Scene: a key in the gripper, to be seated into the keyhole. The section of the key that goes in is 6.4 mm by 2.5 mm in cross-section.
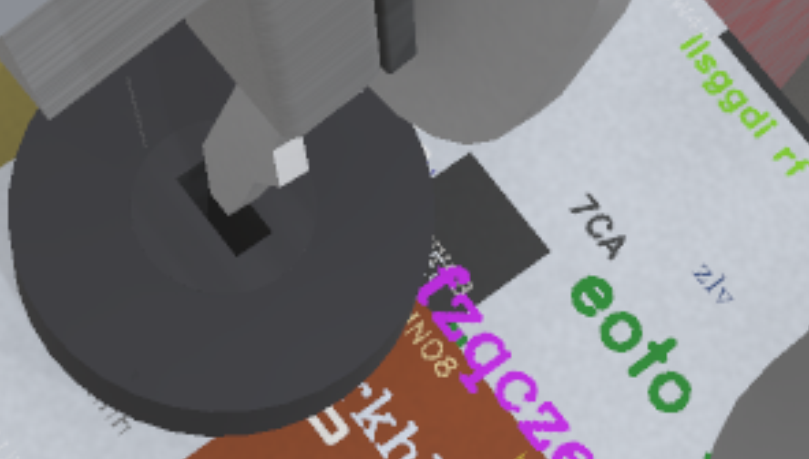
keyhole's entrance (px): (224, 205)
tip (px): (233, 196)
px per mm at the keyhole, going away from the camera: 14.2
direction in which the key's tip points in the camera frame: [-0.38, 0.50, 0.78]
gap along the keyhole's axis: 1.8 mm
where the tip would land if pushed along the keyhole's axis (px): (232, 205)
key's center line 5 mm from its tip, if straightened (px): (236, 169)
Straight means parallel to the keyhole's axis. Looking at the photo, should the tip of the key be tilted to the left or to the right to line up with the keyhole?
To the right.
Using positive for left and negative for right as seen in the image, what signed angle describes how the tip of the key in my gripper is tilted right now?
13.5°
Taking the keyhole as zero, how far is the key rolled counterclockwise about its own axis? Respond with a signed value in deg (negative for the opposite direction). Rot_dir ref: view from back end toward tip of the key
1.6
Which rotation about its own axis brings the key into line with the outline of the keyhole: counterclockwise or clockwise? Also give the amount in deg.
1.6° clockwise
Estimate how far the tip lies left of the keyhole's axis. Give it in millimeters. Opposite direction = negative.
-0.6
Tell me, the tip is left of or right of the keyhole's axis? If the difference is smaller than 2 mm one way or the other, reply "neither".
neither
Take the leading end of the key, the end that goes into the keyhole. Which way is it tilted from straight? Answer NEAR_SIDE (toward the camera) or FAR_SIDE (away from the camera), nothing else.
NEAR_SIDE
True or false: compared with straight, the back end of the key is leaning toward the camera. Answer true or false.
false
